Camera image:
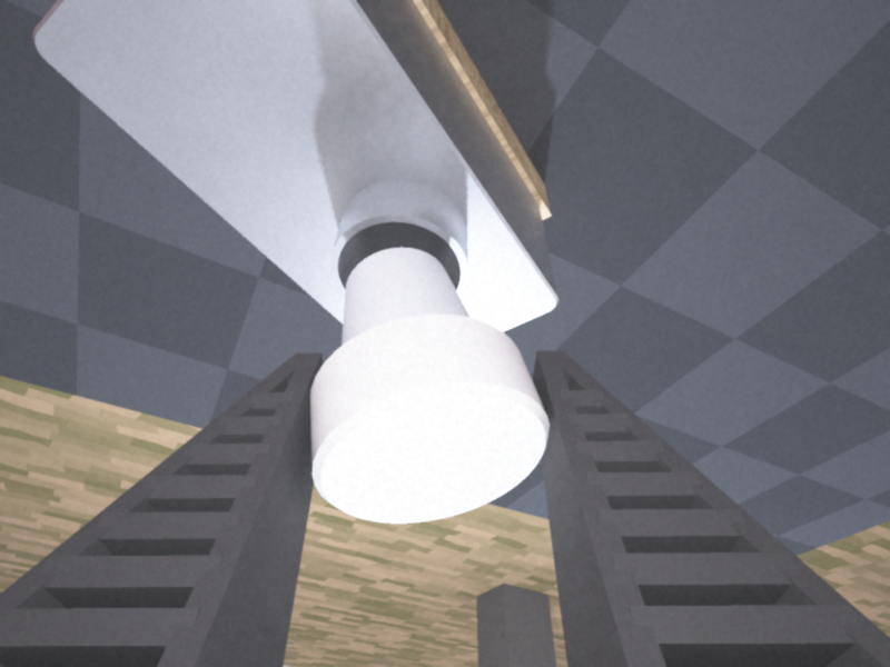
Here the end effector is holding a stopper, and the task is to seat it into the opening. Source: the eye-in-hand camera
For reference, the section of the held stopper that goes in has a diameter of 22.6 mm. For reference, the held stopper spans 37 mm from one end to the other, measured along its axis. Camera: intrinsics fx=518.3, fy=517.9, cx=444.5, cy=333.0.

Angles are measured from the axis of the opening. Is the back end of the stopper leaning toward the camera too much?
Yes
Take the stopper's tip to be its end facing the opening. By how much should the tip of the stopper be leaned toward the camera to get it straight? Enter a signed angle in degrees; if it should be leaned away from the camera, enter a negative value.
3°
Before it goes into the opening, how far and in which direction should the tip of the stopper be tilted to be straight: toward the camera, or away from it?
3° toward the camera
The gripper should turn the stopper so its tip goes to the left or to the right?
So the tip goes to the right.
